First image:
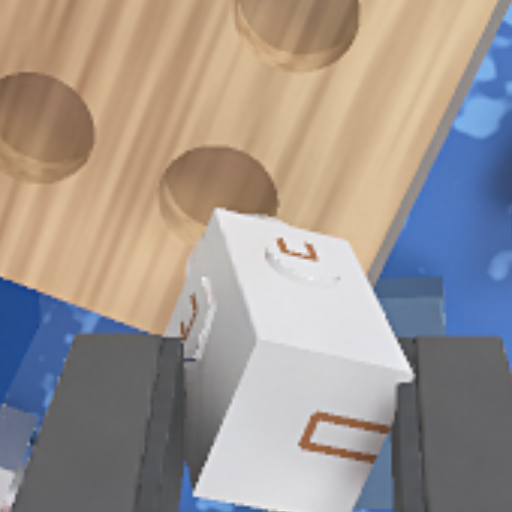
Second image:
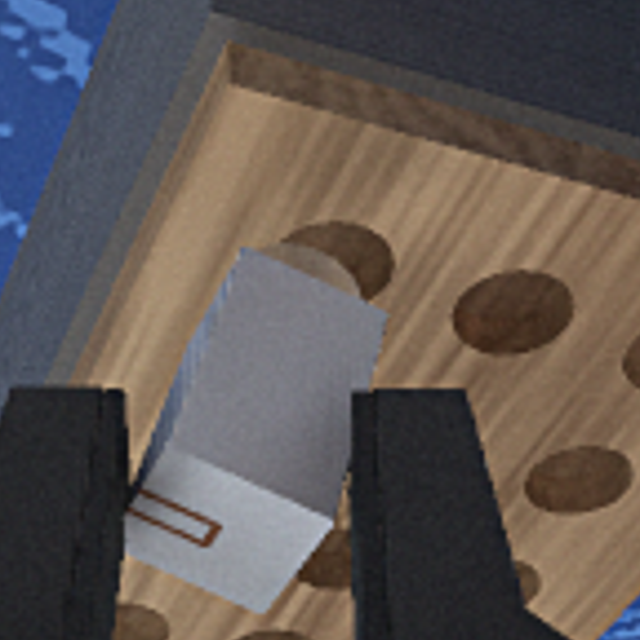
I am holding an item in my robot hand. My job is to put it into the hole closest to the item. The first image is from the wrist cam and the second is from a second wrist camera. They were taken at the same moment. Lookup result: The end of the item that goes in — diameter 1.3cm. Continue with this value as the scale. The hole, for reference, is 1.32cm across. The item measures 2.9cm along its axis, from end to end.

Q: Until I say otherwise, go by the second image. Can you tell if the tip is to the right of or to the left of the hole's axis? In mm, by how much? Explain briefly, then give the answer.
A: Tip at (298, 290), hole at (331, 268)
Gap along the axis ≈ 7.1 mm
Pushed straight in, it lands at (294, 241)
Its miss has a component of 34.3 px to the left
Scale that way ≈ 9.81 px/mm
Offset = 34.3 / 9.81 = 3.5 mm
So: left, 3.5 mm
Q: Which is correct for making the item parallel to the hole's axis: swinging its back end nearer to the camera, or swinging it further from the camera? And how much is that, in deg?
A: further, 2°
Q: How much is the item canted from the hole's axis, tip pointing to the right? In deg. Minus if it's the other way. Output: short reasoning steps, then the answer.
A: Tip at (298, 290)
20 mm back along its center line: (245, 447)
If it were straight, that would be at (311, 454)
The difference has a component of 65.0 px to the left
At about 11.46 px/mm, that's 65.0 / 11.46 = 5.7 mm
Its back end leans asin(5.7 / 20) = 17° that way, so its tip points to the right
So: 17
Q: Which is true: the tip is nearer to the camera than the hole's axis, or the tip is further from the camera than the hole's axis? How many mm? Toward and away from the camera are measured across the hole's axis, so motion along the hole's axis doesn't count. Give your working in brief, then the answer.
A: The second image: tip at (298, 290), hole at (331, 268)
The first image: tip at (245, 266), hole at (217, 200)
Let g be the gap along the axis, d the offset away from the second image's camera, and s the offset to the right in the second image
s ≈ -3.5 mm
In the second image it looks 1.9 mm out along the axis: 0.71 g + 0.71 d + 0.01 s = 1.9
In the first image it looks 5.8 mm out along the axis: 0.47 g - 0.82 d + 0.32 s = 5.8
Solving: g = 7.1 mm, d = -4.4 mm
So: nearer, 4.4 mm
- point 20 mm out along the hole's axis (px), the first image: (189, 294)
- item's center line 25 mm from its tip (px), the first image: (293, 405)
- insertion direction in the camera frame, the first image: [0.06, -0.38, 0.92]
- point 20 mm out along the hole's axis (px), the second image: (347, 419)
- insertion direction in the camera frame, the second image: [-0.05, -0.63, 0.77]
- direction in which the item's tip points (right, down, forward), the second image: [0.23, -0.60, 0.76]
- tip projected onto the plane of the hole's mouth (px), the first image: (253, 234)
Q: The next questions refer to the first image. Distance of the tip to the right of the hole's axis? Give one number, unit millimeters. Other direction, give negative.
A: 4.8
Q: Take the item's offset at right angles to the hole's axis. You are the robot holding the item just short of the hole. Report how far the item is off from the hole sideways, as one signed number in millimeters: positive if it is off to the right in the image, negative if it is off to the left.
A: +4.8 mm
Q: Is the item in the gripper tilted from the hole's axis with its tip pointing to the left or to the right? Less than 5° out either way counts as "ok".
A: left
